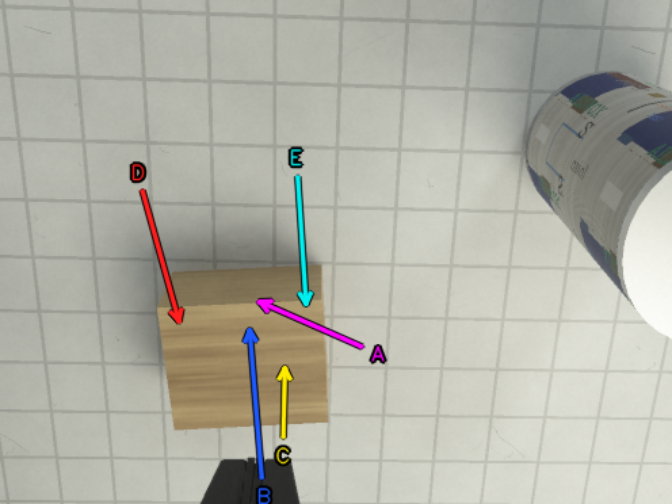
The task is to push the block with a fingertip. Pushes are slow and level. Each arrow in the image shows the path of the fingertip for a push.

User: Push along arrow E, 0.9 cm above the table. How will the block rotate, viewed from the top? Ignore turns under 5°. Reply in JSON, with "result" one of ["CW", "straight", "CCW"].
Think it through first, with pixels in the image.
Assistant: The push goes from (297, 177) to (306, 304).
In the image, it goes mostly down.
The center of mass is at (249, 345). Projected to the push's height, it's at (251, 335).
The push's line passes right of the center of mass.
Pushing down, right of the center of mass, turns it clockwise.
Answer: {"result": "CW"}
